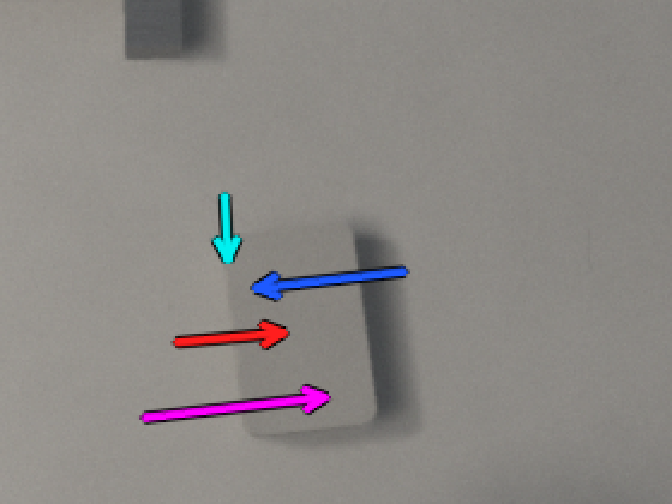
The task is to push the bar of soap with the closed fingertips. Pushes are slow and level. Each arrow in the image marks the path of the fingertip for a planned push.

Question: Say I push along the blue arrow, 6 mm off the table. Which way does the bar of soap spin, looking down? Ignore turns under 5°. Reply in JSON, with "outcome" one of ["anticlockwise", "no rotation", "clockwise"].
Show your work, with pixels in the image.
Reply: The push goes from (403, 271) to (257, 288).
In the image, it goes mostly left.
The center of mass is at (297, 330).
The push's line passes above the center of mass.
Pushing left, above the center of mass, turns it counterclockwise.
Answer: {"outcome": "anticlockwise"}
